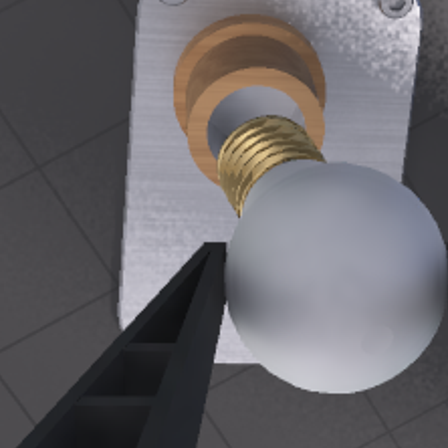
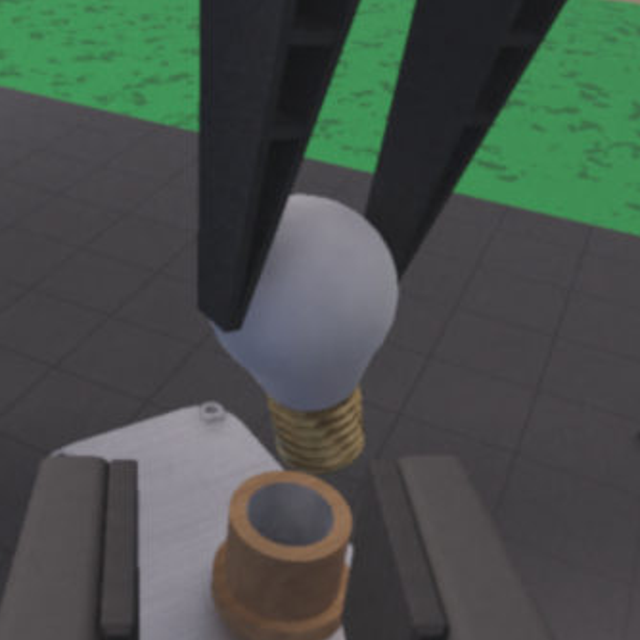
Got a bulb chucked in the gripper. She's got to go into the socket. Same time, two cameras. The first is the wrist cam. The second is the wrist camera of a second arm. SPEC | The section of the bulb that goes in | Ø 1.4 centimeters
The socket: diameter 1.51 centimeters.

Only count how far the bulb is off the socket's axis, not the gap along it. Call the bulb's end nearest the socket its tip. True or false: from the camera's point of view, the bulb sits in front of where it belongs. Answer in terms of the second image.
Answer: True

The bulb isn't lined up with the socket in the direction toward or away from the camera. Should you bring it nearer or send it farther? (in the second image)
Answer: Farther

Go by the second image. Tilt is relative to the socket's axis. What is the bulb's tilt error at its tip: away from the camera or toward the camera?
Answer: The tip is off by 6° away from the camera.

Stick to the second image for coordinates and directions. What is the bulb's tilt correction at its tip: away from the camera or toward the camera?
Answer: The tip needs 6° toward the camera.

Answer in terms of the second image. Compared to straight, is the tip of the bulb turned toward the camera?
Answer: No

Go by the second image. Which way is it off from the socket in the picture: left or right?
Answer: Right

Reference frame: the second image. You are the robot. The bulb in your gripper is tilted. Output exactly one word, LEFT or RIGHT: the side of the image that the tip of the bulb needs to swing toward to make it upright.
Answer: LEFT
